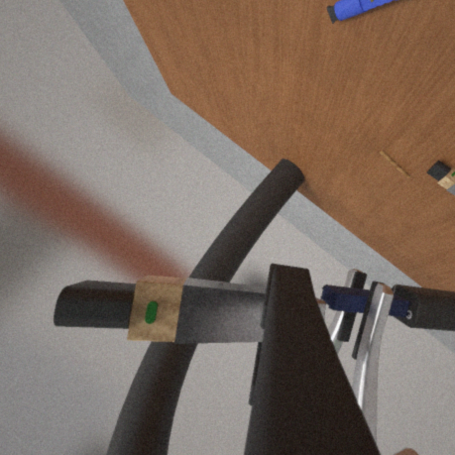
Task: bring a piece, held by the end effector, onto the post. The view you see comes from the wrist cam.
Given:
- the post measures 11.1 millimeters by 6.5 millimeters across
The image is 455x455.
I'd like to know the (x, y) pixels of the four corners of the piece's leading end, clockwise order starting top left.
[309, 293], [326, 301], [322, 339], [305, 325]
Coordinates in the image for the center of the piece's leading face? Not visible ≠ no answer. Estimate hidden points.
[315, 314]
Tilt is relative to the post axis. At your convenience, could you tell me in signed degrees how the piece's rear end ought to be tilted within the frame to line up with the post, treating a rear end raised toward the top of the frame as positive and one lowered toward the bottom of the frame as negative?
+2°
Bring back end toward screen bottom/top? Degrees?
Toward screen top, 2°
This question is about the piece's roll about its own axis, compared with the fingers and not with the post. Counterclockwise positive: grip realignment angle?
-17°
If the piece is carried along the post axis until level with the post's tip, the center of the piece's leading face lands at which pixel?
[327, 315]
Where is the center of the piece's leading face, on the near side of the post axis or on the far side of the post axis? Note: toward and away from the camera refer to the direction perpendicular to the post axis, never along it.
Near side
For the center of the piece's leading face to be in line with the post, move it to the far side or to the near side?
Far side
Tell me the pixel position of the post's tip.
[325, 296]
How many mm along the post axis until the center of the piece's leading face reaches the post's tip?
5 mm
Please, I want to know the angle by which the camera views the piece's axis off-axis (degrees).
68°
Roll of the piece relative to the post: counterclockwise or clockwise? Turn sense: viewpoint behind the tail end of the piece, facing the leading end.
Counterclockwise
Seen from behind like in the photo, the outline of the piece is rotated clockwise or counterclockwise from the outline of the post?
counterclockwise
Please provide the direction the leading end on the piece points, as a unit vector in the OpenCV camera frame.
[0.95, 0.14, 0.28]
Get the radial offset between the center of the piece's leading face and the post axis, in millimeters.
7 mm
